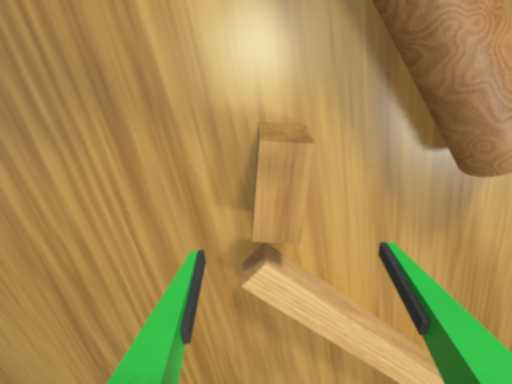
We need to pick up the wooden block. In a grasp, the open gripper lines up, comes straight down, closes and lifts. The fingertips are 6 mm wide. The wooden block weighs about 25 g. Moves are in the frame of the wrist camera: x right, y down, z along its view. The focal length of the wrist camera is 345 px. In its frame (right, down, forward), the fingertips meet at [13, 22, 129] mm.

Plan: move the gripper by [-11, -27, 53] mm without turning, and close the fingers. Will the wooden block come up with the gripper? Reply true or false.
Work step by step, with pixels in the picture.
Open fingertips: [198, 185] and [321, 179]
Their height above the table: 13 mm
Way in: clear.
The fingers overlap it by 17 mm from their tips.
Width at the pads: 25 mm
Once gripped, the pads press on it head-on.
Weight: about 25 g
Center of mass: [279, 183], 0 mm horizontally from the middle of where it's gripped
The pads can hold that.
Answer: true
